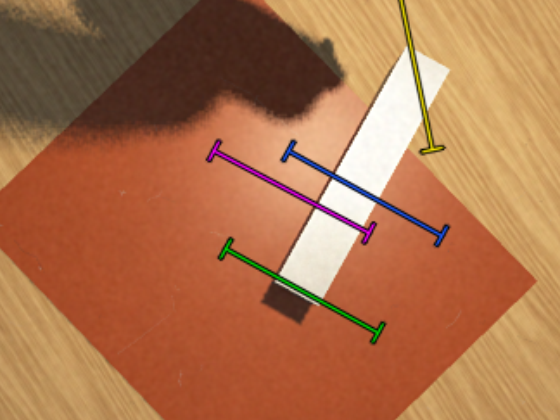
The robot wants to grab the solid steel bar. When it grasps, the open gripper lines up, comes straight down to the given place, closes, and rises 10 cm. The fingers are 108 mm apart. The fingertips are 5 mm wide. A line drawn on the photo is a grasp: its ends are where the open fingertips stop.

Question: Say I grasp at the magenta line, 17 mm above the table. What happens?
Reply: It swings in the fingers, since they grip too far from its center of mass.
